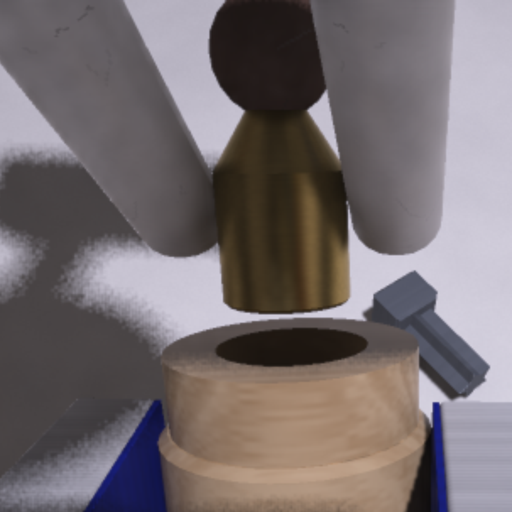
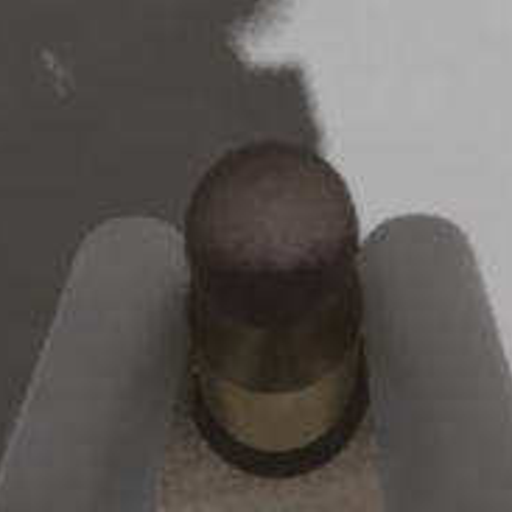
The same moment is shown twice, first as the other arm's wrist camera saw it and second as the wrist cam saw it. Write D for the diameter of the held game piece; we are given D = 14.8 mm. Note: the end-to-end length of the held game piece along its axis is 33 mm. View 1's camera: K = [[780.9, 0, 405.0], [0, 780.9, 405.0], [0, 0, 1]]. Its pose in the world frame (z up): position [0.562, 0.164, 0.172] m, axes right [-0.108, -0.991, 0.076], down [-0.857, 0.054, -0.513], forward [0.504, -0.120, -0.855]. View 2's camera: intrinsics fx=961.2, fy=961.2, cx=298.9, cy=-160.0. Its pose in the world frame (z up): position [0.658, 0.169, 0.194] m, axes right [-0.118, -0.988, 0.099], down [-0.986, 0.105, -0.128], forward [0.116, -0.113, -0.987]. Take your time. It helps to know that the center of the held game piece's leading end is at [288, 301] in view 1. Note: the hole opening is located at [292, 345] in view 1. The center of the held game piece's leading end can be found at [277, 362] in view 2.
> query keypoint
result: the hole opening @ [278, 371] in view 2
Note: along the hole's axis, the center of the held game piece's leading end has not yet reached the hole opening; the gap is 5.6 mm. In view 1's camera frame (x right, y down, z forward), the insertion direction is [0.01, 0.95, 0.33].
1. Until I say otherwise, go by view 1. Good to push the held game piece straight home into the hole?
Yes. It's lined up and straight, so slide it straight in.
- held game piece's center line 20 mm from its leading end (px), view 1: [276, 121]
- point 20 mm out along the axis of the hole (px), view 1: [282, 173]
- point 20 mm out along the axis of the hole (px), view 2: [275, 287]
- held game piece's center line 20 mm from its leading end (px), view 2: [273, 270]
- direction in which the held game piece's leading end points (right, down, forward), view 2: [0.00, 0.74, 0.68]
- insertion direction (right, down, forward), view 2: [0.00, 0.74, 0.68]
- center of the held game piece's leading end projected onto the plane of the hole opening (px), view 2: [278, 383]
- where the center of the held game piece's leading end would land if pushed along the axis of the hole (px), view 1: [290, 347]
